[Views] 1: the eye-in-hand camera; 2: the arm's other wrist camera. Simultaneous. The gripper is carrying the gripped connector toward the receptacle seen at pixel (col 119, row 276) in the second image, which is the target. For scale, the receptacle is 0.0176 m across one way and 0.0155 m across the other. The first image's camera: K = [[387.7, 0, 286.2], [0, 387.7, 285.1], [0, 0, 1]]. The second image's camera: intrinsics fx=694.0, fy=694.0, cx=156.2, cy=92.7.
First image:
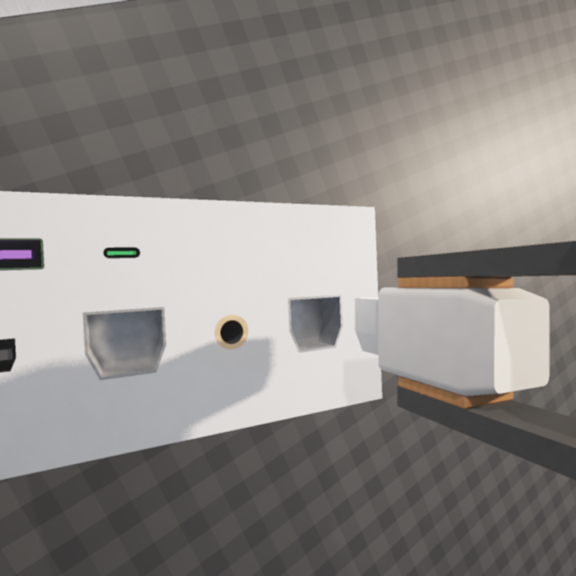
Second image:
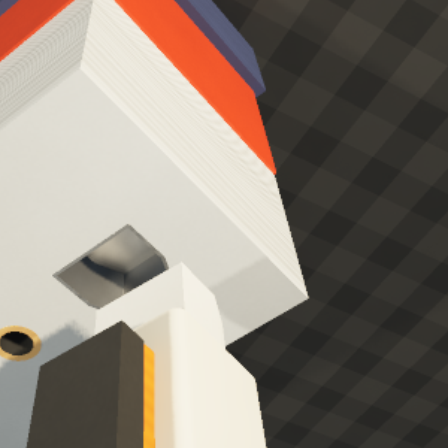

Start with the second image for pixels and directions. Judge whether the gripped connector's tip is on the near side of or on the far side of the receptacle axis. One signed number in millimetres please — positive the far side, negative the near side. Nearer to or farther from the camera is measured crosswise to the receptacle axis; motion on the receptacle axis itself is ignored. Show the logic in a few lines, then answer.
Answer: The second image: leading end at (166, 312), receptacle at (119, 276)
The first image: leading end at (378, 323), receptacle at (316, 323)
Let g be the gap along the axis, d the offset away from the second image's camera, and s the offset to the right in the second image
s ≈ 8.1 mm
In the second image it looks 5.4 mm out along the axis: 0.68 g + 0.73 d - 0.03 s = 5.4
In the first image it looks 17.3 mm out along the axis: 0.5 g - 0.39 d + 0.78 s = 17.3
Solving: g = 16.2 mm, d = -7.4 mm
Answer: -7.4

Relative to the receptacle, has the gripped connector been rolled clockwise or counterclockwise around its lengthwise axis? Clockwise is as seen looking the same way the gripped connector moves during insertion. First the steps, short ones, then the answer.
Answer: Across its leading end, its midline runs from (125, 335) to (209, 289)
Matched to the receptacle, that would run from (126, 337) to (207, 287)
So it's rolled about 3° clockwise
Answer: clockwise

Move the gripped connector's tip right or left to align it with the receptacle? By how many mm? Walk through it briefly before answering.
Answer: Leading end at (166, 312), receptacle at (119, 276)
Gap along the axis ≈ 16.3 mm
Pushed straight in, it lands at (164, 245)
Its miss has a component of 44.0 px right
Scale that way ≈ 5.42 px/mm
Offset = 44.0 / 5.42 = 8.1 mm
Answer: 8.1 mm left
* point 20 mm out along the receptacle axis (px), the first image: (354, 330)
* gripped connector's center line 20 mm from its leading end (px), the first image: (432, 331)
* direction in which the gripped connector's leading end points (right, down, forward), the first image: [-0.42, 0.00, 0.91]
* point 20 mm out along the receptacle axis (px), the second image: (115, 363)
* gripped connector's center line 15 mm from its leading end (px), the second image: (168, 392)
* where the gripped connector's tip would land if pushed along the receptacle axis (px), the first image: (346, 318)
